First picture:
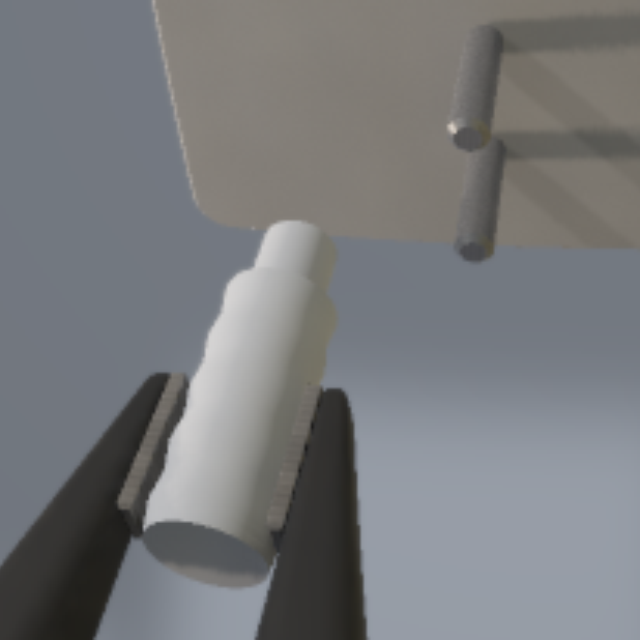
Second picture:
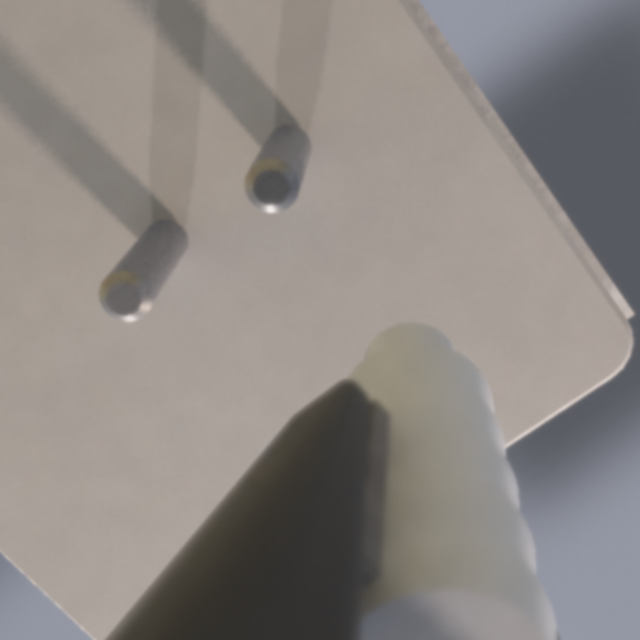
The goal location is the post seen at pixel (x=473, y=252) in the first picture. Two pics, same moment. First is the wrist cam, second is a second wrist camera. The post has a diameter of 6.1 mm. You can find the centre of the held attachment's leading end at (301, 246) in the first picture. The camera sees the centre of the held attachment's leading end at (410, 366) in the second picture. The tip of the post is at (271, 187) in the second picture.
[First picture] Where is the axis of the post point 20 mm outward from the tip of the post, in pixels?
(459, 350)
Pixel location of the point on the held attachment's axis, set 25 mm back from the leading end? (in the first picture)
(262, 368)
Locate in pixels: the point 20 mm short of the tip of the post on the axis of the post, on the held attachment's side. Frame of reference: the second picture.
(251, 233)
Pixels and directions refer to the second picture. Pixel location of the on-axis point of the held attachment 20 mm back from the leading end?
(418, 443)
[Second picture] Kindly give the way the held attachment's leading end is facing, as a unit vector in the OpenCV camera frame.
[-0.05, -0.36, 0.93]
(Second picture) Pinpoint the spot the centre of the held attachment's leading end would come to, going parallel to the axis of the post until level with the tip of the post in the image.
(410, 362)
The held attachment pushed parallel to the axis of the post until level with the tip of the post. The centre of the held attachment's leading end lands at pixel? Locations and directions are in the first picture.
(303, 241)
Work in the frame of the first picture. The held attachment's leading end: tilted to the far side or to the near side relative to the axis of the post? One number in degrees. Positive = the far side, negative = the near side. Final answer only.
0
